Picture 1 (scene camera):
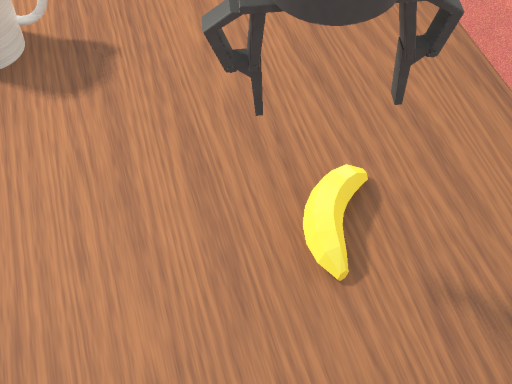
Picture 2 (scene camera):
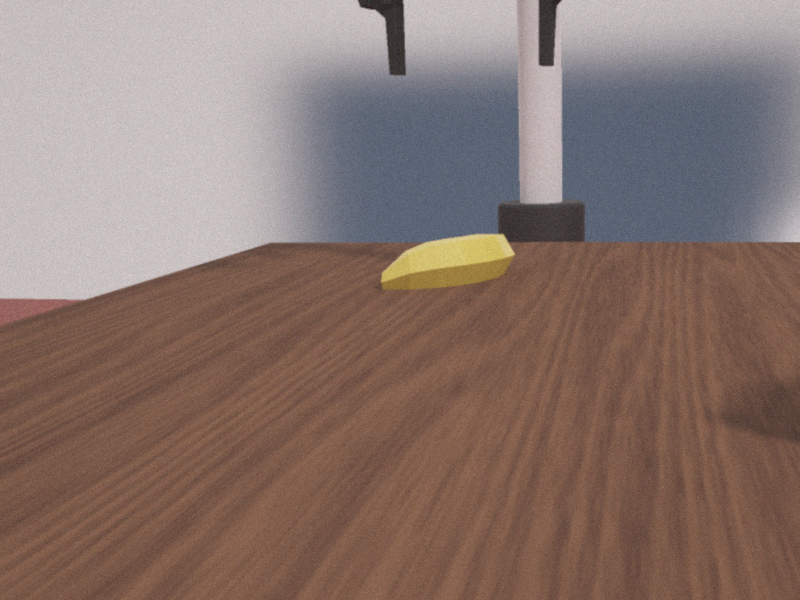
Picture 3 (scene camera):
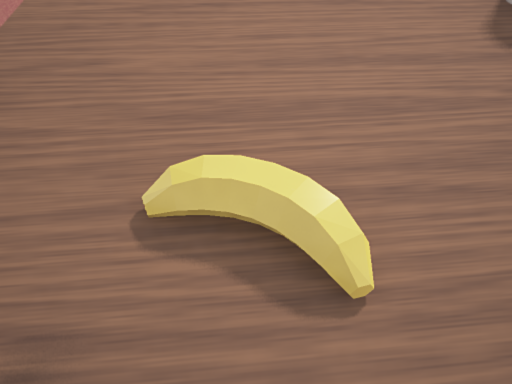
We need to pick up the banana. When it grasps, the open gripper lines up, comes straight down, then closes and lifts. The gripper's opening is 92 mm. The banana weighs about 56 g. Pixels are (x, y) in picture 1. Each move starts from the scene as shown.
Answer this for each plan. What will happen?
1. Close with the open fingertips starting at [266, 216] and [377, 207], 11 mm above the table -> It's held firmly, and lifts cleanly.
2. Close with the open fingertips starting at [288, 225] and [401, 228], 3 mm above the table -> It's held firmly, and lifts cleanly.
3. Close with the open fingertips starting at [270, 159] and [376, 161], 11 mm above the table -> The fingers miss it, and close on air.
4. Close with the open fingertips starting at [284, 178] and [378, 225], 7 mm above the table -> It's held firmly, and lifts cleanly.
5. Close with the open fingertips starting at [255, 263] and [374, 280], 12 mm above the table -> A finger catches its edge, and pushes it aside.
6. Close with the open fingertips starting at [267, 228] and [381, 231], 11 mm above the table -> It's held firmly, and lifts cleanly.
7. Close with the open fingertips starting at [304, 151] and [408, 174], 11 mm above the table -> It slips out as the fingers close.
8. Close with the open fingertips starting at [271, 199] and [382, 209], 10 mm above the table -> It's held firmly, and lifts cleanly.
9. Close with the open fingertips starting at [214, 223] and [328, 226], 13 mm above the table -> A finger hits the banana on the way in.
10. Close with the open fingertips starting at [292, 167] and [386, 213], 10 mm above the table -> It's held firmly, and lifts cleanly.
